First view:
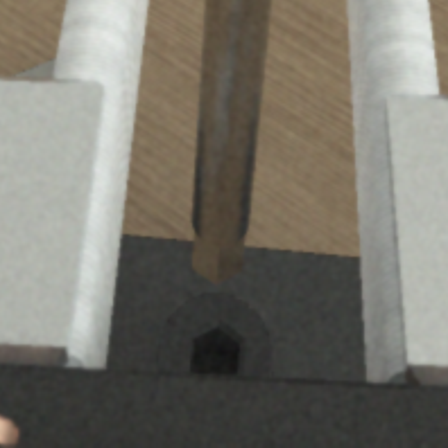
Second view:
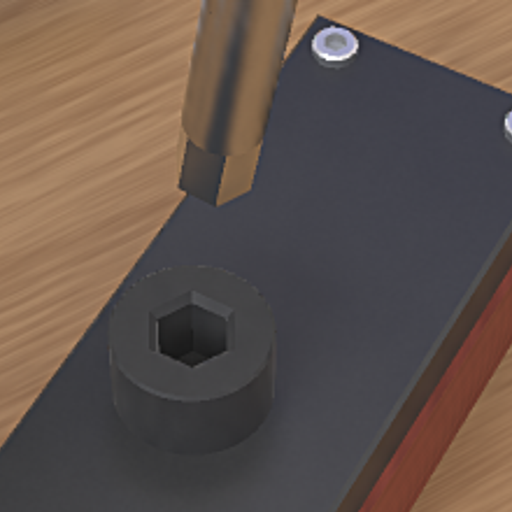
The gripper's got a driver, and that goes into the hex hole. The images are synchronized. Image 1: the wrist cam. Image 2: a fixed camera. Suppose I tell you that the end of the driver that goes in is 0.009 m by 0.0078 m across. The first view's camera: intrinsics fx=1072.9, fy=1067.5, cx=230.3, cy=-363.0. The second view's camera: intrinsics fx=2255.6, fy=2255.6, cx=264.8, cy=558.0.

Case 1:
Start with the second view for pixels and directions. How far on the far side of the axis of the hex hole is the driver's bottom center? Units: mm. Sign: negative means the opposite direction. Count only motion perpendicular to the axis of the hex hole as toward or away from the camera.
-1.6
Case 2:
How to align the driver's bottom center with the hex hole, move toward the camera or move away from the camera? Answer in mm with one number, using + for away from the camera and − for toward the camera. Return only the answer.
1.6
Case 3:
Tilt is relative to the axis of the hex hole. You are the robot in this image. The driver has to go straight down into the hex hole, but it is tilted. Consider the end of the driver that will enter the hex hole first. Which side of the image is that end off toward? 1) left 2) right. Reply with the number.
1
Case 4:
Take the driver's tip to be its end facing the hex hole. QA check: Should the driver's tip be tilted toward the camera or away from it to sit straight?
The tip should be tilted 6.5° toward the camera.
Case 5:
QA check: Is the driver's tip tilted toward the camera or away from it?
The tip is tilted 6.5° away from the camera.
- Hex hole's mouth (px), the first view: [214, 355]
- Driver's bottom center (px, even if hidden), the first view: [217, 258]
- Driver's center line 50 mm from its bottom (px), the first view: [236, 32]
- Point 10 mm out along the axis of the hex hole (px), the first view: [214, 331]
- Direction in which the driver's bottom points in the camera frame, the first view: [-0.06, 0.88, 0.46]
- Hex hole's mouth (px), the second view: [191, 329]
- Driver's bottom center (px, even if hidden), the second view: [212, 174]
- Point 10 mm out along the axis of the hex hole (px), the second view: [190, 277]
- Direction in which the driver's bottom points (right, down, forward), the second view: [-0.14, 0.41, 0.90]
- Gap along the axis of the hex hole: 29.8 mm
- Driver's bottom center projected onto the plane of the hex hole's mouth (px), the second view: [214, 340]
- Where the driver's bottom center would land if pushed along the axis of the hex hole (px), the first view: [217, 334]
